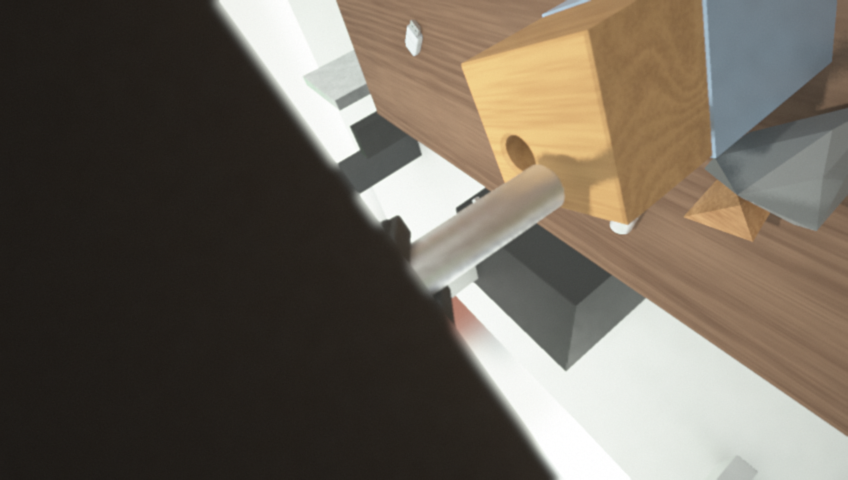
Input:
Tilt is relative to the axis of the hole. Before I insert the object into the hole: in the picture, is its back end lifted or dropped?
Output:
Lifted
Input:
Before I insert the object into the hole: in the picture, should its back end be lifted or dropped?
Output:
Dropped
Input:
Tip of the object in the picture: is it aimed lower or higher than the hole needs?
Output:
lower
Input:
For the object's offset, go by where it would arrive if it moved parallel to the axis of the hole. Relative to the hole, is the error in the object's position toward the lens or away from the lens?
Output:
Toward the lens
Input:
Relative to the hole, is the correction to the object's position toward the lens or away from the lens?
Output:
Away from the lens
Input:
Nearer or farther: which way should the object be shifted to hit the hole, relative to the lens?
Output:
Farther
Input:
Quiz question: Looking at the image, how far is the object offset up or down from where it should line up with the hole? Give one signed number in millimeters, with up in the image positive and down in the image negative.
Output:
-15.0 mm
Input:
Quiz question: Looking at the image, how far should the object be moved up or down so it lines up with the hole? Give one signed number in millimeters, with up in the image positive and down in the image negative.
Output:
+15.0 mm
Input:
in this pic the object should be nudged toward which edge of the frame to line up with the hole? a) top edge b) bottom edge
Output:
a
